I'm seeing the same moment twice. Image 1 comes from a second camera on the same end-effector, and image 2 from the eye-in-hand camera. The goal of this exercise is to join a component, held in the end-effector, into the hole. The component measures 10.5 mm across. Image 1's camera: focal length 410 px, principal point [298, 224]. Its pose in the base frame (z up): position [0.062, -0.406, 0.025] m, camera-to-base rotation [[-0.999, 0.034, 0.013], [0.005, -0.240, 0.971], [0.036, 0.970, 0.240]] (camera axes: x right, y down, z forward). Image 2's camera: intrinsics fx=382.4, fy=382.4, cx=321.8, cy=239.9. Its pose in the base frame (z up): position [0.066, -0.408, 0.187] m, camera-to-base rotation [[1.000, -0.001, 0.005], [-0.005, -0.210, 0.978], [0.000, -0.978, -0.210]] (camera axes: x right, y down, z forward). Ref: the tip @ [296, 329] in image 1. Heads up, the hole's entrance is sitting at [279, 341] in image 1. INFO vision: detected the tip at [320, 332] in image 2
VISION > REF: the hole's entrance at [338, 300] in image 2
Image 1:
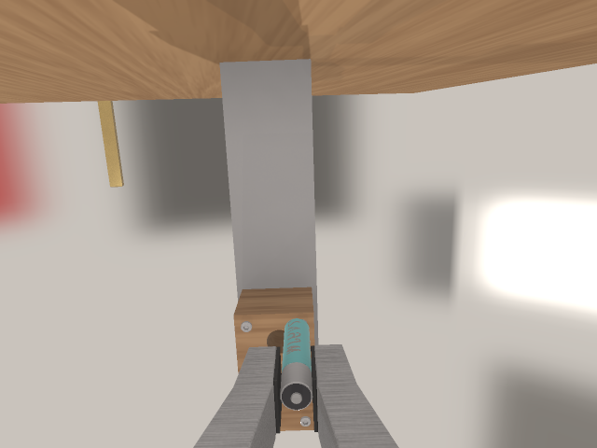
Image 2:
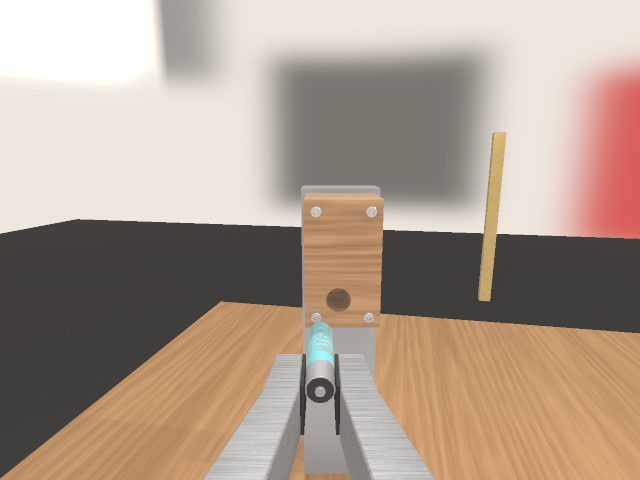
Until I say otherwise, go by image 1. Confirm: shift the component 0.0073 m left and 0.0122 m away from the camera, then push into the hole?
Yes. It's already straight, so go ahead.
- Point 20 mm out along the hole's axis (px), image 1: [277, 367]
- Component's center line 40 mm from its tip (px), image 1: [296, 388]
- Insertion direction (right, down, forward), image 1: [0.00, -0.24, 0.97]
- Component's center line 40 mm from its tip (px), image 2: [320, 383]
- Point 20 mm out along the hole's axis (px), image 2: [340, 317]
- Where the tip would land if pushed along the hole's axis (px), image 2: [320, 323]
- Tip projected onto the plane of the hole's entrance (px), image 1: [296, 317]
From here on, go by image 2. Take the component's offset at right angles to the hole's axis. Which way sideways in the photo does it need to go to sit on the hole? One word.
right
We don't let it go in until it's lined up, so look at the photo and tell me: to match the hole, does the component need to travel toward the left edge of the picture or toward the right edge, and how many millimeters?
Toward the right edge, 8.9 mm
